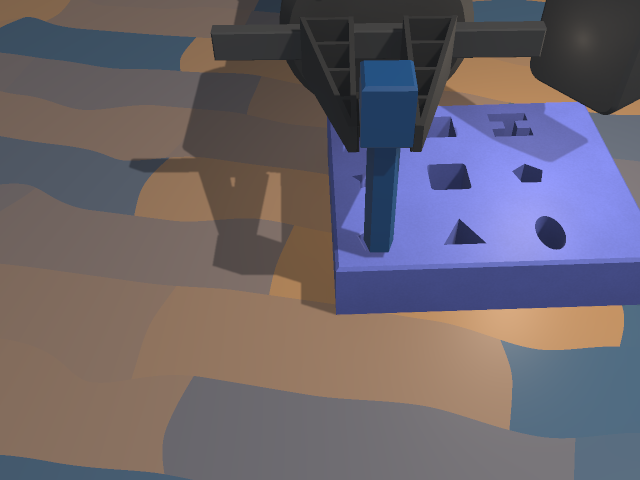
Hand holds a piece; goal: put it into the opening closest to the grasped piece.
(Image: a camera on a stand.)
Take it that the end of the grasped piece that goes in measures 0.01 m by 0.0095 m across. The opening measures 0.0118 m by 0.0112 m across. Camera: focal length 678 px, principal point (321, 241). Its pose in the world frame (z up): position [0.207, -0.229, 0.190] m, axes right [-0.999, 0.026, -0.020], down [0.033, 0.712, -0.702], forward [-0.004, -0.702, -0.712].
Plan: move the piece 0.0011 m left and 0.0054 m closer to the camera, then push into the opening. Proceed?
No. That move goes the wrong way. Turn the piece 2° counterclockwise, as seen from its back end. Shift the piece 0.0011 m left and 0.0054 m farther from the camera. Then slide it straight in.
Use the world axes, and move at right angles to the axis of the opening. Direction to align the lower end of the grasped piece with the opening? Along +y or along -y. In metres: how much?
-y, 0.0055 m
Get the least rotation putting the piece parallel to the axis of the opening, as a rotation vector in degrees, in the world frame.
[0, 0, 0]
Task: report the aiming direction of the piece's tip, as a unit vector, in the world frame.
[0.00, 0.00, -1.00]
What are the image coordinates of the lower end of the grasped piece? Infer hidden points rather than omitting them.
(378, 243)
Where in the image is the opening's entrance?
(375, 238)
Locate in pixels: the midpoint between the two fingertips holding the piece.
(385, 139)
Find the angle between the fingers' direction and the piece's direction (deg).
90°
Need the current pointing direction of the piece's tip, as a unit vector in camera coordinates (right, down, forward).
[0.02, 0.70, 0.71]
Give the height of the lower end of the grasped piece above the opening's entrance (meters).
0.0031 m
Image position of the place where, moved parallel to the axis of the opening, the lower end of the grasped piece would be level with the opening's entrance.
(378, 249)
